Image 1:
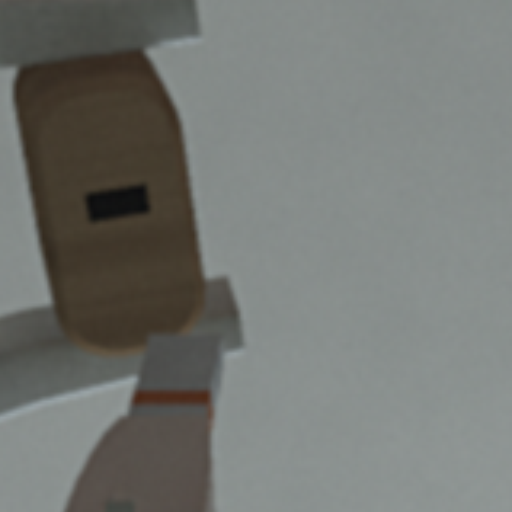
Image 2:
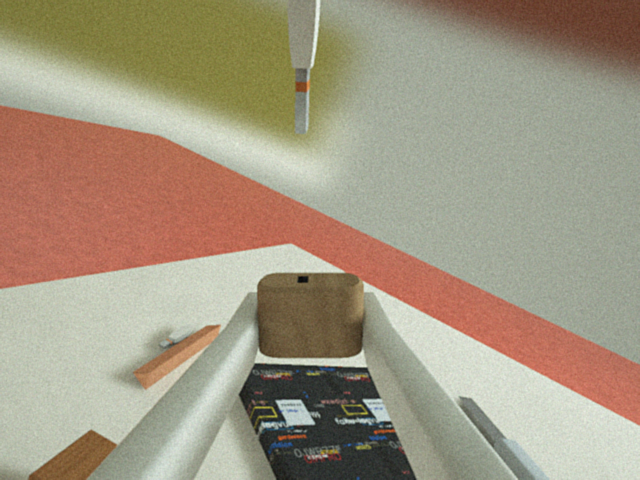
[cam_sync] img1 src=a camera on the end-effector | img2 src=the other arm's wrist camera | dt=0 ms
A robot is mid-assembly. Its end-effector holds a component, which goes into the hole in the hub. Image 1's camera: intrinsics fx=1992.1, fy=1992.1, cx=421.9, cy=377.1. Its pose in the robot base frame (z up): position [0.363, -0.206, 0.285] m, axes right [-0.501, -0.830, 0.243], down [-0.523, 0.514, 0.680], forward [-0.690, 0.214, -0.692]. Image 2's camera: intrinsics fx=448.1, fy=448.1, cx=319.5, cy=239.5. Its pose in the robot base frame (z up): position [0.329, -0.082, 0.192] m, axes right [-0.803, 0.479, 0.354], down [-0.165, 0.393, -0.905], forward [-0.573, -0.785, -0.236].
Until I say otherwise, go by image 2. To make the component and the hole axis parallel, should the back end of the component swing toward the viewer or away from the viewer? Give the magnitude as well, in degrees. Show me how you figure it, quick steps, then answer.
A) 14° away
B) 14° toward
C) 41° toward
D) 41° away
If it were straight, the component would be seen about 90° from end-on
It's seen about 76° from end-on
Its back end leans 90 - 76 = 14° toward the viewer, so its leading end points away from the viewer
Final answer: A

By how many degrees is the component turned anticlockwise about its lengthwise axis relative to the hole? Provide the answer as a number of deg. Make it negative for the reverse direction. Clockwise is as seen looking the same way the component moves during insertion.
-4

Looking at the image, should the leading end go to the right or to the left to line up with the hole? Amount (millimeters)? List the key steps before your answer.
Leading end at (301, 131), hole at (302, 279)
Gap along the axis ≈ 32.2 mm
Pushed straight in, it lands at (302, 277)
Its miss has a component of 0.1 px to the right
Scale that way ≈ 4.45 px/mm
Offset = 0.1 / 4.45 = 0.0 mm
Final answer: 0.0 mm

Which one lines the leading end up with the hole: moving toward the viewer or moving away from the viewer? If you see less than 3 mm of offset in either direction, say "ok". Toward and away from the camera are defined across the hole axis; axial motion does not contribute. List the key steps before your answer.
Image 2: leading end at (301, 131), hole at (302, 279)
Image 1: leading end at (187, 348), hole at (117, 203)
Let g be the gap along the axis, d the offset away from image 2's camera, and s the offset to the right in image 2
s ≈ 0.0 mm
In image 2 it looks 30.9 mm out along the axis: 0.95 g + 0.31 d = 30.9
In image 1 it looks 1.0 mm across the axis (right is positive): 0.99 d - 0.14 s = 1.0
Solving: g = 32.2 mm, d = 1.0 mm
Final answer: ok
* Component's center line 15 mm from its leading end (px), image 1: (160, 459)
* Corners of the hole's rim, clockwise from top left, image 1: (84, 193), (146, 183), (150, 212), (89, 223)
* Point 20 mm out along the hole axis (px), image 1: (148, 288)
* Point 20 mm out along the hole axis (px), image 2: (302, 189)
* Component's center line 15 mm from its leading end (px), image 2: (303, 53)
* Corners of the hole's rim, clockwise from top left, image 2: (297, 275), (308, 275), (308, 282), (296, 282)
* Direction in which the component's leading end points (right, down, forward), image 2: [-0.04, 0.88, 0.47]
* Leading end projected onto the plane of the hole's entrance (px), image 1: (130, 201)

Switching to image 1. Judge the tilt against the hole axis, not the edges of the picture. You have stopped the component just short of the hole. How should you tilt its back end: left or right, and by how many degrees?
Right, 15°
